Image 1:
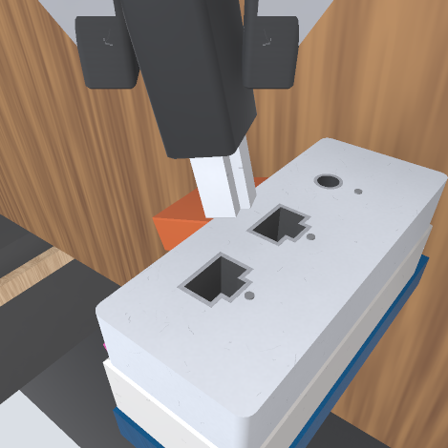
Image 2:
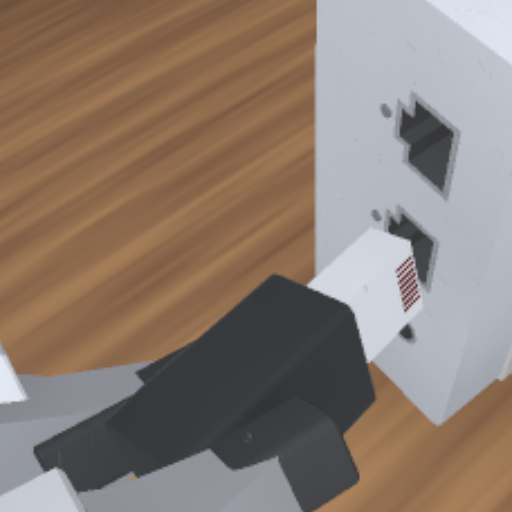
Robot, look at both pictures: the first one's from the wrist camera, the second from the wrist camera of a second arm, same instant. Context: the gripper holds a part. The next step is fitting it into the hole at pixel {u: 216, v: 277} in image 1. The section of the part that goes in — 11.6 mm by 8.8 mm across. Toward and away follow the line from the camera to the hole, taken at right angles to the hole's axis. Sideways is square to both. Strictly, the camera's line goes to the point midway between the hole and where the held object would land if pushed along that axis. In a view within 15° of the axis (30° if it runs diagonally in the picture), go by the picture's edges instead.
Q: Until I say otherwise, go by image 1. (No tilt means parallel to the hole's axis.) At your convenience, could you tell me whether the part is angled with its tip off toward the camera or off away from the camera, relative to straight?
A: Toward
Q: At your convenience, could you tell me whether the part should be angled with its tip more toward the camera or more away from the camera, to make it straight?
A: Away
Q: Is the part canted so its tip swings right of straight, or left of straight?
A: Right
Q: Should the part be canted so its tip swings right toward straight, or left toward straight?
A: Left
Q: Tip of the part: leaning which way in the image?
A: Right
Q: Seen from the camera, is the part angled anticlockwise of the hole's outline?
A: Yes
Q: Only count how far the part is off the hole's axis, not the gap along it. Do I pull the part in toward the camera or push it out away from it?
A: Pull it in toward the camera, 13.1 mm.
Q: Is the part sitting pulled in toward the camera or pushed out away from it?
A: Pushed out away from the camera, 13.1 mm.
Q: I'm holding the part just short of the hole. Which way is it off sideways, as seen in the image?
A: Right.
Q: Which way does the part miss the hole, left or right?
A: right
